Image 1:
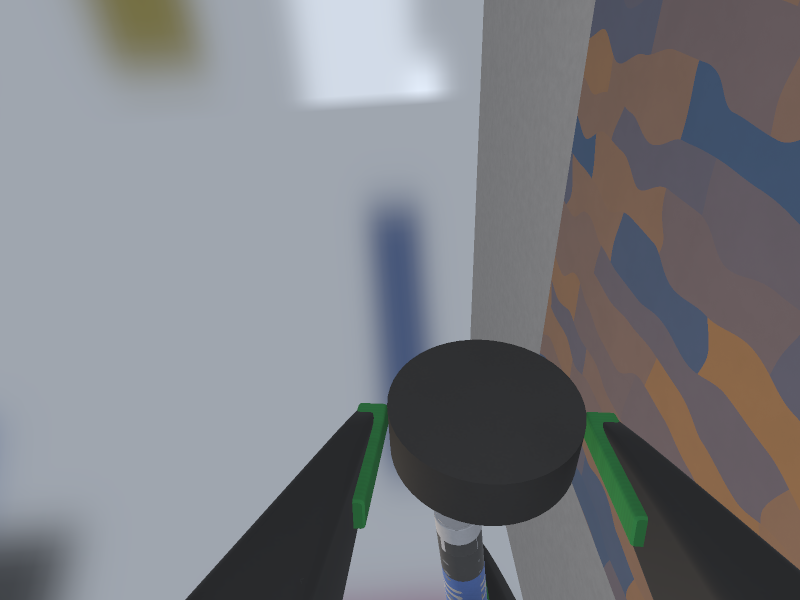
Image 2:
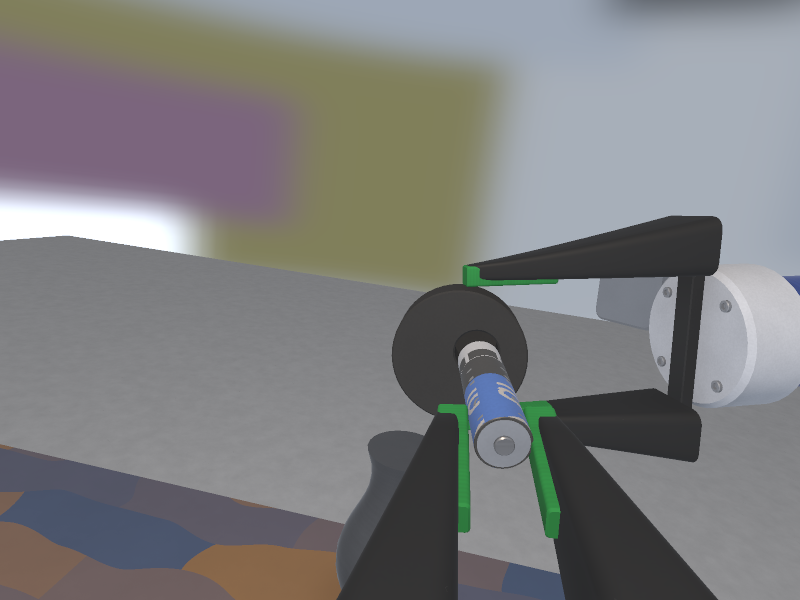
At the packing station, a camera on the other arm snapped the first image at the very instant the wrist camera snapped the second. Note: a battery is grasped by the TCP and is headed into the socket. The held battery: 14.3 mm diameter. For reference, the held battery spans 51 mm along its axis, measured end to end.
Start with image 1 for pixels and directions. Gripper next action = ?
Swing the battery's back end 6 degrees left and 4 degrees farther from the camera, pivoting on its leading end. Shift the battery 4.3 mm right. Then guide it straight in.
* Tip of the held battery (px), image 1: (456, 509)
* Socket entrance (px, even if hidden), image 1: (474, 461)
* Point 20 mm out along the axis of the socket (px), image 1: (471, 503)
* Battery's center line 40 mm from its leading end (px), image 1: (465, 586)
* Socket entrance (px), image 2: (476, 352)
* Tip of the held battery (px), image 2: (478, 360)
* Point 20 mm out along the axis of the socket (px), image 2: (478, 369)
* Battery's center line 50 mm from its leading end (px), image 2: (503, 444)
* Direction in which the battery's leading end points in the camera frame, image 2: [0.03, -0.28, 0.96]
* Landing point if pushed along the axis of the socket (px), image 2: (476, 341)
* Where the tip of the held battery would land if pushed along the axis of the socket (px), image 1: (458, 460)
